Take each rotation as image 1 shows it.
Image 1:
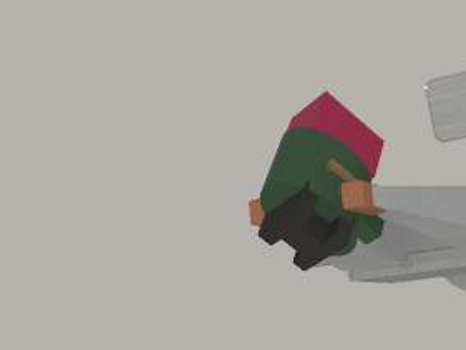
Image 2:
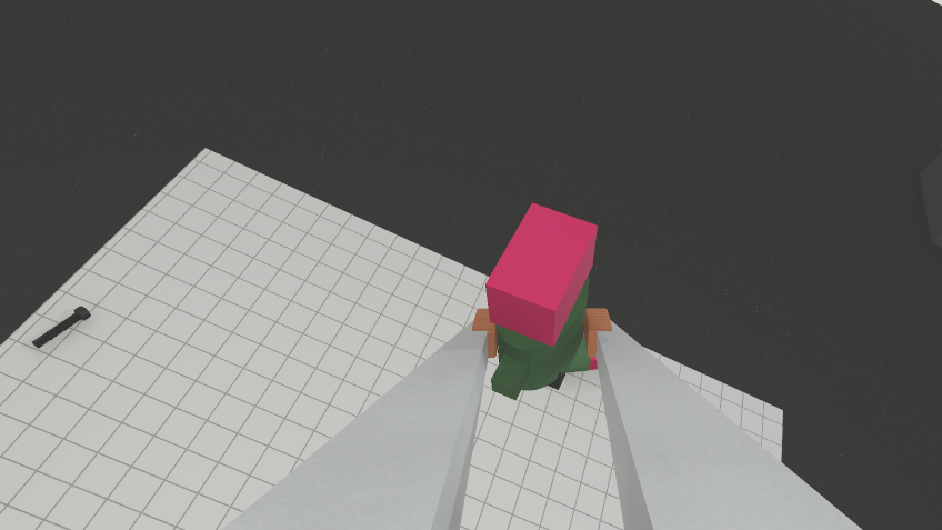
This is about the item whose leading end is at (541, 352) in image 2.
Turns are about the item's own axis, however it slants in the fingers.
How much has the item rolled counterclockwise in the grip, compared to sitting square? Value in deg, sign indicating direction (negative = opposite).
24
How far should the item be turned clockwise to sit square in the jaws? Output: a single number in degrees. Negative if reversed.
24
